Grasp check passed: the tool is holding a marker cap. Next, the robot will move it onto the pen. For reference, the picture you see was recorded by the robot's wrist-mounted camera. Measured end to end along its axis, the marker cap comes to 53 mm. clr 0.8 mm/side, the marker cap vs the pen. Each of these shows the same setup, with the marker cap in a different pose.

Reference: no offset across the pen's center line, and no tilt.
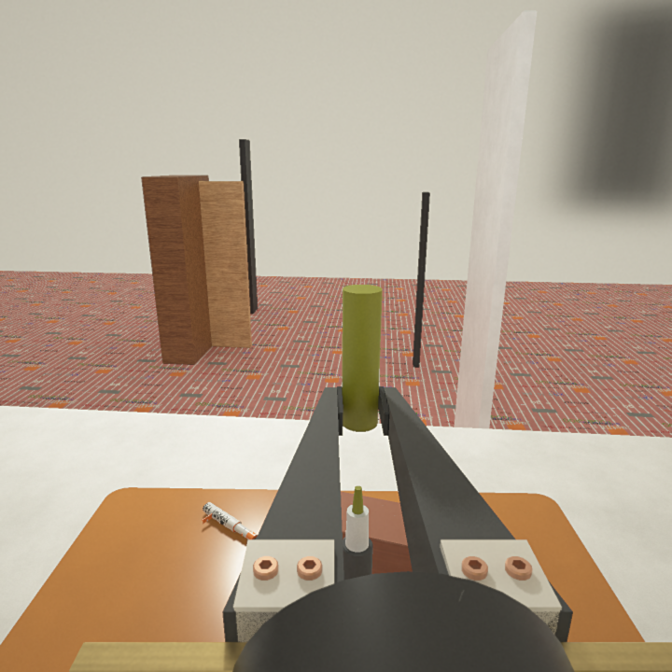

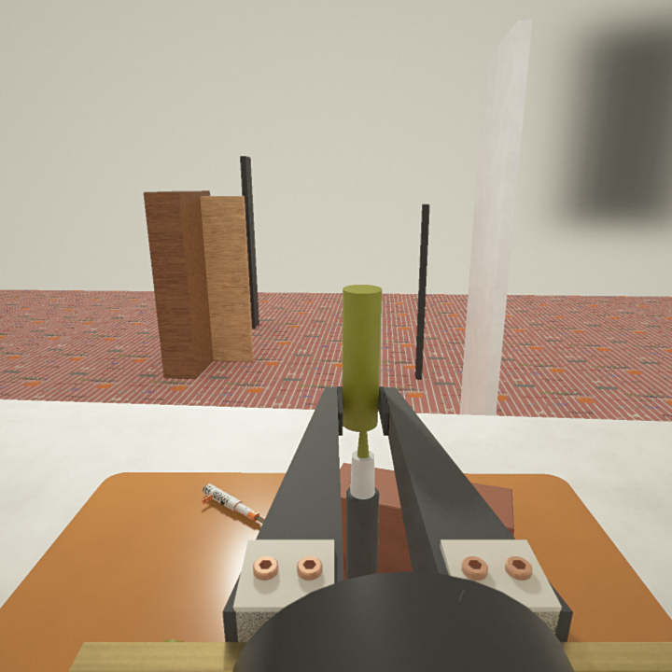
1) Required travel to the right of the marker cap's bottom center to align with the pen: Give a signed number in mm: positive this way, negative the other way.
1.4
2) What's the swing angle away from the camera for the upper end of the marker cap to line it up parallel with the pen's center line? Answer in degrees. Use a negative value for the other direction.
2.1
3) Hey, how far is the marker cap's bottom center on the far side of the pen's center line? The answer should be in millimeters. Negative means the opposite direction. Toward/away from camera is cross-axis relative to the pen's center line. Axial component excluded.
-0.1
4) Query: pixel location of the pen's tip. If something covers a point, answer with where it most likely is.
x=363, y=429
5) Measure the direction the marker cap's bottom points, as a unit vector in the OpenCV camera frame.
[0.00, 0.95, 0.32]

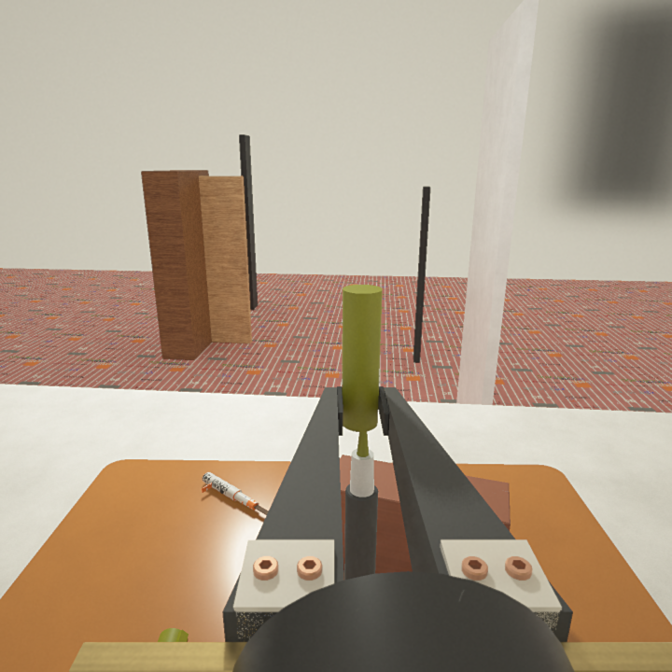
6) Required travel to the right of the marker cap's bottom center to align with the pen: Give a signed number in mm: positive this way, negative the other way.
1.5
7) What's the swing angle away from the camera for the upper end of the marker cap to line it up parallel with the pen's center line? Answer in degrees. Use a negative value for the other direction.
0.0
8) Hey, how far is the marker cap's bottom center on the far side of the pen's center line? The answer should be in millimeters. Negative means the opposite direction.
-1.0
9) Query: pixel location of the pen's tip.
x=363, y=429
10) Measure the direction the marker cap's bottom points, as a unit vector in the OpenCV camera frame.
[0.00, 0.95, 0.32]

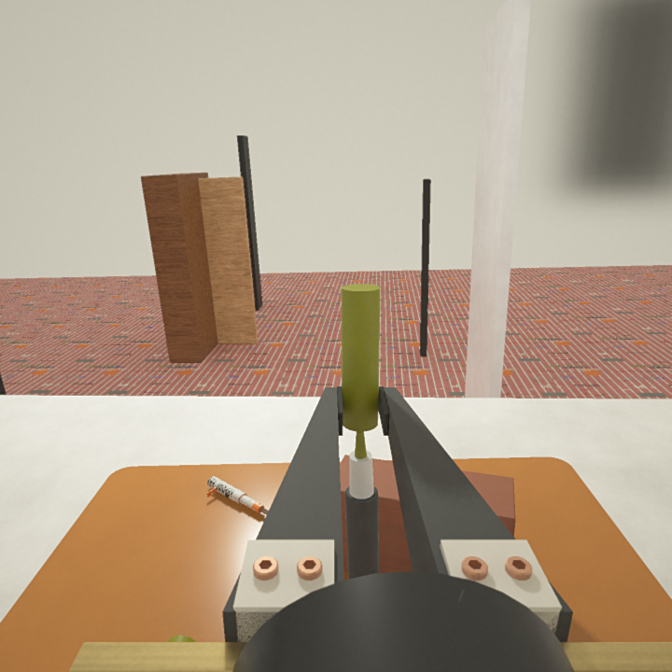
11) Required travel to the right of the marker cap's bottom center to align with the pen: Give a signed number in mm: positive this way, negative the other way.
0.0
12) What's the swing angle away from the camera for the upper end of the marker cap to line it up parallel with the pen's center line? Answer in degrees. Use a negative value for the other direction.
-3.0
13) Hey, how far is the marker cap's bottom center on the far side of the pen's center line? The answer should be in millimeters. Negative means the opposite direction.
0.7
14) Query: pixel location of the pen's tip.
x=360, y=430
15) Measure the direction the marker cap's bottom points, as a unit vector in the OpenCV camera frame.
[0.01, 0.96, 0.28]

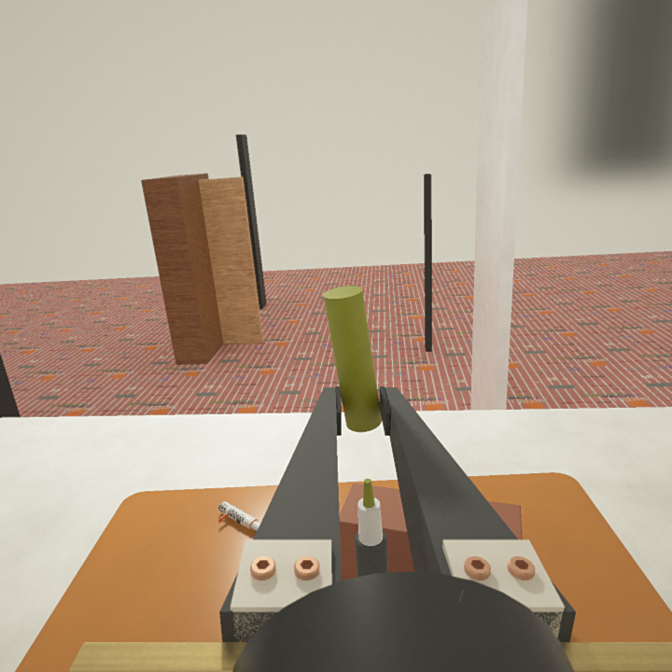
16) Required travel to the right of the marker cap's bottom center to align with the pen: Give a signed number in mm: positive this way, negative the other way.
0.2
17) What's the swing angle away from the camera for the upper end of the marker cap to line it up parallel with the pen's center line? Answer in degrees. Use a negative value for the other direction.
1.6
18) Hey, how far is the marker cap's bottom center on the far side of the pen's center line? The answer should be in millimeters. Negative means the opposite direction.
4.7
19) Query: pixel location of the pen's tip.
x=367, y=480
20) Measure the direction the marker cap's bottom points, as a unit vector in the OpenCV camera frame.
[0.16, 0.92, 0.36]
